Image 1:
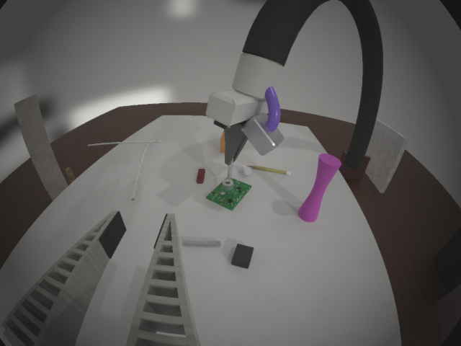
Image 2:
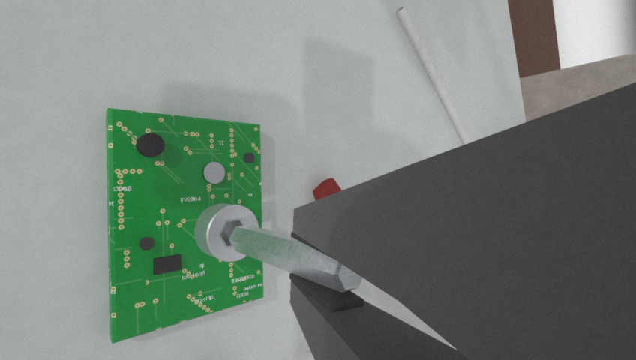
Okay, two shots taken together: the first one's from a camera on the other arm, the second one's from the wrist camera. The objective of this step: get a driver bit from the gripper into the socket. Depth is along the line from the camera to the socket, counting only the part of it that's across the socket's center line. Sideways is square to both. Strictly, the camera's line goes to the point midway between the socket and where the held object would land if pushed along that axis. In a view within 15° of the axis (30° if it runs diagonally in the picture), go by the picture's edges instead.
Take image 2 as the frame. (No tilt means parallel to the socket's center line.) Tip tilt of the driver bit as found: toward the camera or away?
As found, the tip is tilted 3° away from the camera.

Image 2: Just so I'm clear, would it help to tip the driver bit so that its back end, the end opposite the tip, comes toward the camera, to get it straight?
No

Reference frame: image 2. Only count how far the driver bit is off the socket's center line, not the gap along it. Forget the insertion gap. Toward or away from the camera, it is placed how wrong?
Too much toward the camera

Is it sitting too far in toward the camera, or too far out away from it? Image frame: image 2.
Too far in toward the camera

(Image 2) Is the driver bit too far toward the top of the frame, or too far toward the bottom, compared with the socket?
Too far toward the bottom

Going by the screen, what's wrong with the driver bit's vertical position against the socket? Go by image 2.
It's low
